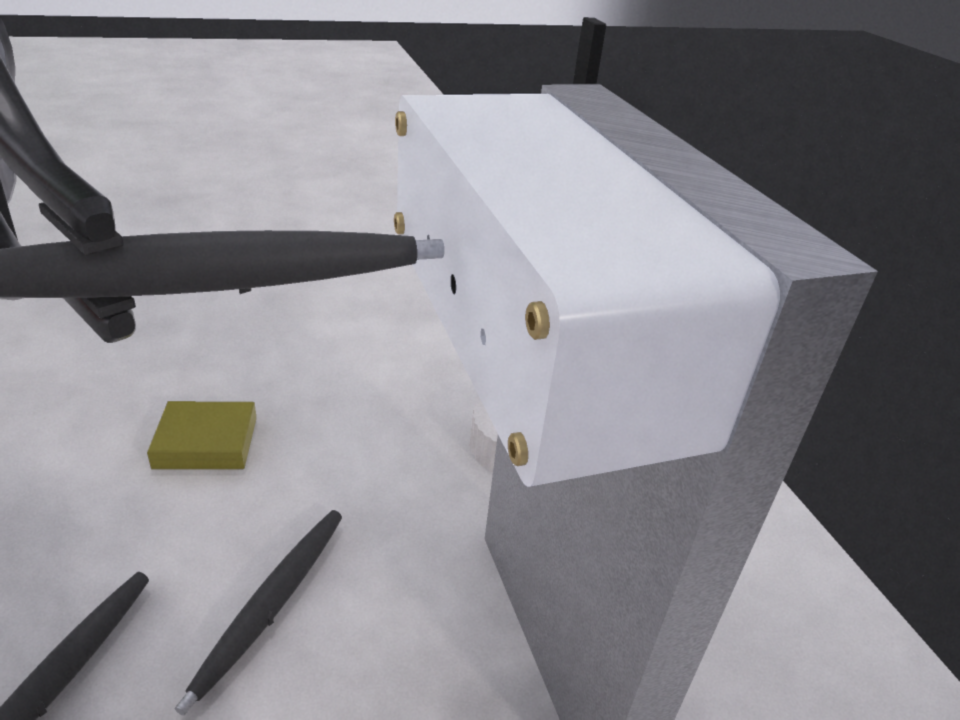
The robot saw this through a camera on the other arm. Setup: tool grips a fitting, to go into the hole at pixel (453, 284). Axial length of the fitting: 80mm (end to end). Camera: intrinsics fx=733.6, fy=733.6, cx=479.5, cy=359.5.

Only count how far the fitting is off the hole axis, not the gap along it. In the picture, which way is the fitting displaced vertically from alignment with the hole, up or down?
Up
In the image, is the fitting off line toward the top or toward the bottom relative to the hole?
Toward the top
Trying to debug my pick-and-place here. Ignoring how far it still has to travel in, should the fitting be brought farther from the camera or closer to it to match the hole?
Farther
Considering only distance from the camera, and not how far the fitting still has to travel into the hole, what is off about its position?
It is too close to the camera
